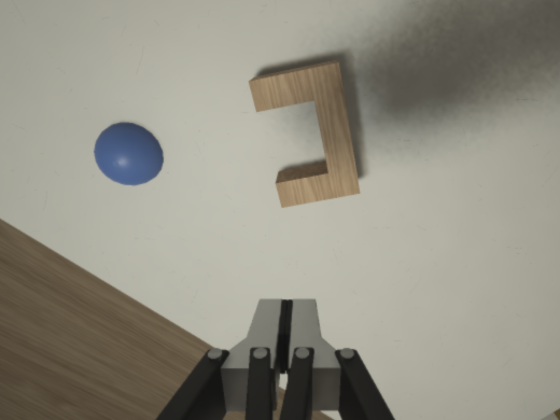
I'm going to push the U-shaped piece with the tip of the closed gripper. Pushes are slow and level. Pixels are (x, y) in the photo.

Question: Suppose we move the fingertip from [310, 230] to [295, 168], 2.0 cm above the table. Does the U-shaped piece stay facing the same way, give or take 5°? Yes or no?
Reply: No
